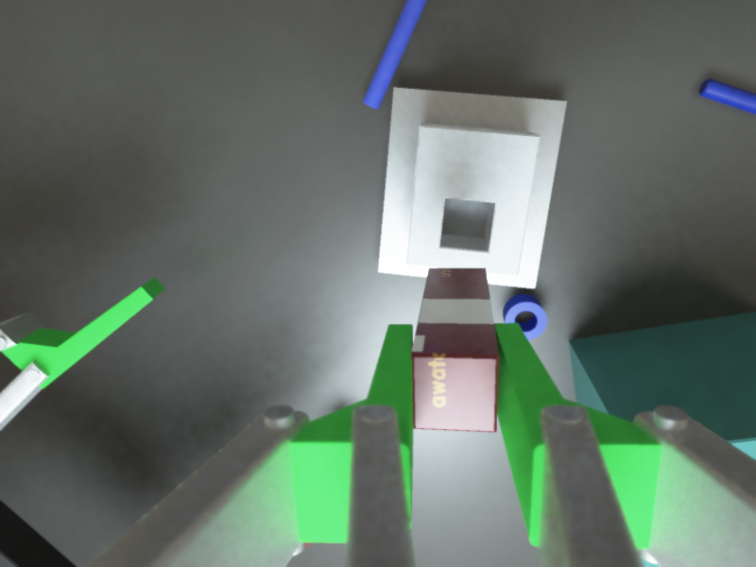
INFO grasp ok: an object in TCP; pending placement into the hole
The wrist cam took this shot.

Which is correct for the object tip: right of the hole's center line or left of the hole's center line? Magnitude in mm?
3.9 mm left
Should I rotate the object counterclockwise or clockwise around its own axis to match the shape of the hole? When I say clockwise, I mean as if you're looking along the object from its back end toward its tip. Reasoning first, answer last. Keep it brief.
Across its tip, its midline runs from [431, 293] to [483, 294]
Matched to the hole, that would run from [431, 291] to [482, 297]
So it's rolled about 7° counterclockwise
Final answer: Clockwise
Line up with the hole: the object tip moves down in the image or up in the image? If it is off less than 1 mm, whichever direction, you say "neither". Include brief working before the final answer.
Tip at [456, 294], hole at [467, 225]
Gap along the axis ≈ 32.0 mm
Pushed straight in, it lands at [454, 266]
Its miss has a component of 41.5 px down in the image
Scale that way ≈ 2.71 px/mm
Offset = 41.5 / 2.71 = 15.3 mm
Final answer: Up
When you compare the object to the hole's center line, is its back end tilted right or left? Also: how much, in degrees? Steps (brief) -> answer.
Tip at [456, 294]
50 mm back along its center line: [455, 362]
If it were straight, that would be at [462, 362]
The difference has a component of 7.8 px left
At about 4.45 px/mm, that's 7.8 / 4.45 = 1.8 mm
Its back end leans asin(1.8 / 50) = 2° that way, so its tip points right
Final answer: 2 degrees left
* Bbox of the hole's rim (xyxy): [439, 198, 495, 251]
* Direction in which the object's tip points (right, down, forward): [0.14, -0.29, 0.95]
